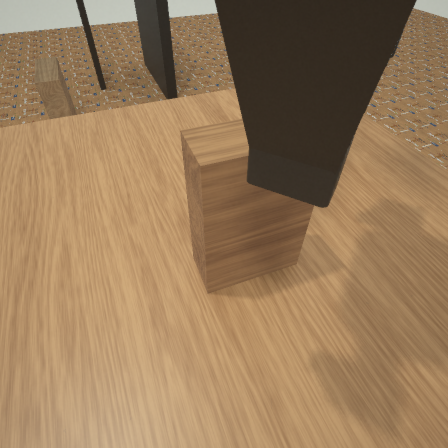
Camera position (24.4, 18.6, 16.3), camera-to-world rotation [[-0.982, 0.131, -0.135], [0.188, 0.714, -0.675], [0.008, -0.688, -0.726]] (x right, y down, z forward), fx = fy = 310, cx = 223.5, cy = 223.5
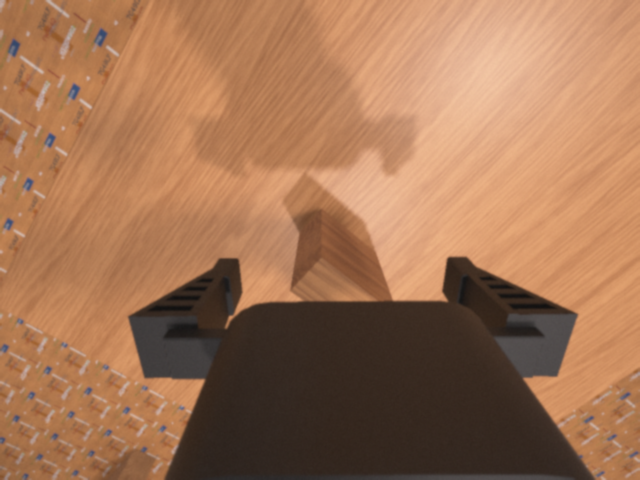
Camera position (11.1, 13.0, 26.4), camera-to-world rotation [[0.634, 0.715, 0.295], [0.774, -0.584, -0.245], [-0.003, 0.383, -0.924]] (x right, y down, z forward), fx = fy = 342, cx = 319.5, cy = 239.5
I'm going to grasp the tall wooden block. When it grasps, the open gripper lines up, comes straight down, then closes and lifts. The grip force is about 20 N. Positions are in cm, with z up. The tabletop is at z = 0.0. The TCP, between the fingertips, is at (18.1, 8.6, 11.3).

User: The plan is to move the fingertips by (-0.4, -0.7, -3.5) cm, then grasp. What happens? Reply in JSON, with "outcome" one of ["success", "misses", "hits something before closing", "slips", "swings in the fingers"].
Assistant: {"outcome": "slips"}

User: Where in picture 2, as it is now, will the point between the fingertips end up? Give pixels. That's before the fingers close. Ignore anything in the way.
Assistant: (324, 249)

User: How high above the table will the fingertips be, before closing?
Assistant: 7.9 cm

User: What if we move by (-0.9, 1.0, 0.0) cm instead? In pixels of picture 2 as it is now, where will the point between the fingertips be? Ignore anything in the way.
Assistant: (347, 250)

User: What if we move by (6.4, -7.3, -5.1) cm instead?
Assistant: (314, 356)

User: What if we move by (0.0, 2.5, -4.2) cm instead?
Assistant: (371, 217)

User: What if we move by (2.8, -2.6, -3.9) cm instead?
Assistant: (333, 298)

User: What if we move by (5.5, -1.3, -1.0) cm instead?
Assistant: (382, 344)

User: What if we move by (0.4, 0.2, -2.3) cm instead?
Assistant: (346, 259)

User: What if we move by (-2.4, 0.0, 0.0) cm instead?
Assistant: (310, 240)

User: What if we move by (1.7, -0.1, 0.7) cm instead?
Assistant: (362, 307)
